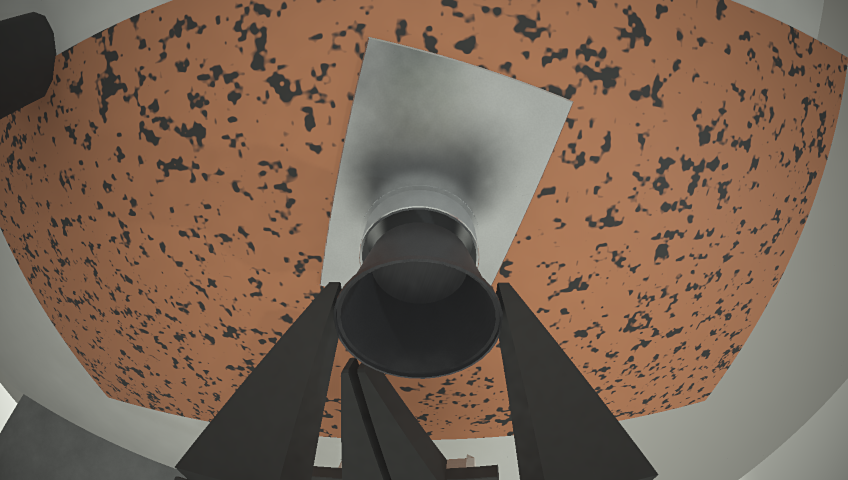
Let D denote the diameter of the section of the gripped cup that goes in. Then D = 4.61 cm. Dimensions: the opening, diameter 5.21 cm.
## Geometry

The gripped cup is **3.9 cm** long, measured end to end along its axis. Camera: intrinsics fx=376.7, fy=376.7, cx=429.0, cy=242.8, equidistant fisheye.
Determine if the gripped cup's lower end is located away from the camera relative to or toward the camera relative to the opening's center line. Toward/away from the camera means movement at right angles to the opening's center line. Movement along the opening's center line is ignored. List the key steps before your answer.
Leading end at [419, 266], opening at [419, 260]
Gap along the axis ≈ 0.3 mm
Pushed straight in, it lands at [419, 265]
Its miss has a component of 5.1 px away from the camera
Scale that way ≈ 1.79 px/mm
Offset = 5.1 / 1.79 = 2.8 mm
Answer: away
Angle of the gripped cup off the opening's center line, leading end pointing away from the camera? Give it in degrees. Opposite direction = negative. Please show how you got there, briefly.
If it were straight, the gripped cup would be seen about 36° from end-on
It's seen about 37° from end-on
Its back end leans 37 - 36 = 1° away from the camera, so its leading end points toward the camera
Answer: -1
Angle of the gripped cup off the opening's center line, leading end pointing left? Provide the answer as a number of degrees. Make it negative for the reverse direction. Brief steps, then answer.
Leading end at [419, 266]
30 mm back along its center line: [418, 311]
If it were straight, that would be at [418, 311]
The difference has a component of 0.3 px right
At about 2.55 px/mm, that's 0.3 / 2.55 = 0.1 mm
Its back end leans asin(0.1 / 30) = 0° that way
Answer: 0
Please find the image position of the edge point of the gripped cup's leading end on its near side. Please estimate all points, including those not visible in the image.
[421, 222]
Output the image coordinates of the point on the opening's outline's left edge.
[362, 258]
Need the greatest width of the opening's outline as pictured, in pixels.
114
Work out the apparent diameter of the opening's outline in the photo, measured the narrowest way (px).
93
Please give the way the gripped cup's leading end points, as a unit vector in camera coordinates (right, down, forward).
[-0.01, -0.55, 0.84]
